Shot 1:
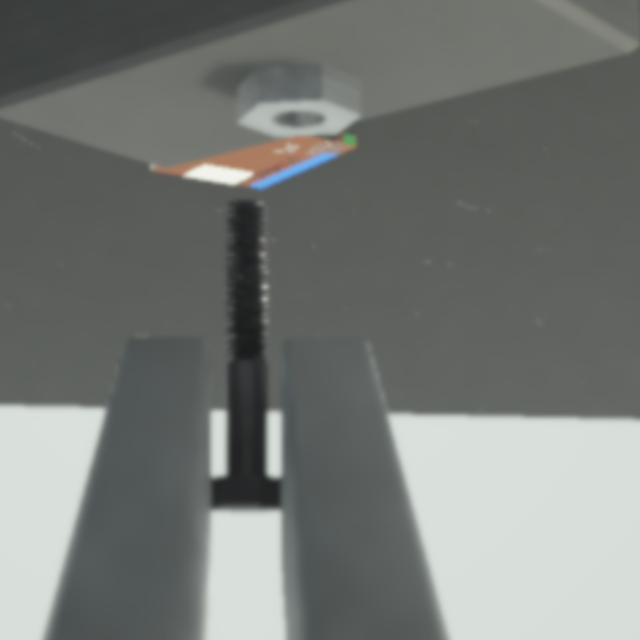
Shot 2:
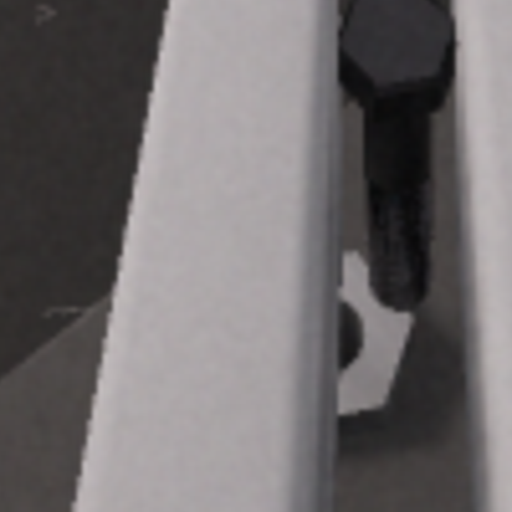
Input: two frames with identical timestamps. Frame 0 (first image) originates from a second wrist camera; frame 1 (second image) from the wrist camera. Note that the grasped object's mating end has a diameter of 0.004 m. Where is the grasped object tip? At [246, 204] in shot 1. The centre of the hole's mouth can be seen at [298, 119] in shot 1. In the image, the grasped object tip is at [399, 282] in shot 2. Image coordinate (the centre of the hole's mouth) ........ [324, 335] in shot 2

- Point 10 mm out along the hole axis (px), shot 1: [299, 221]
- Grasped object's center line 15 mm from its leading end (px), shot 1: [246, 363]
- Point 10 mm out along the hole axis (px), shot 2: [319, 264]
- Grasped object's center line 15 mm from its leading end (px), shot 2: [398, 161]
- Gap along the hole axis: 8.5 mm
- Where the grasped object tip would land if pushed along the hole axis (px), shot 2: [400, 341]
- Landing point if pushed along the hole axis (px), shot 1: [246, 117]

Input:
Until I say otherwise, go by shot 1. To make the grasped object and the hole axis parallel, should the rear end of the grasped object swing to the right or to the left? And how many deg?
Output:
Right, 0.1°

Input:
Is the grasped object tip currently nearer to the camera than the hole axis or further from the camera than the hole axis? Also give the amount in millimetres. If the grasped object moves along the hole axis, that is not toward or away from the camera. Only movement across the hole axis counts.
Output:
Nearer, 0.6 mm

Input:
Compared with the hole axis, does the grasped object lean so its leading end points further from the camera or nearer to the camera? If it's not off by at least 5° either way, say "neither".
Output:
neither

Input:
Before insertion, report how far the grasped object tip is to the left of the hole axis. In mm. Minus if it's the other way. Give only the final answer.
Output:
5.0

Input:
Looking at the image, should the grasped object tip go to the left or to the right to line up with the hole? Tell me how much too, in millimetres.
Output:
Right, 5.0 mm
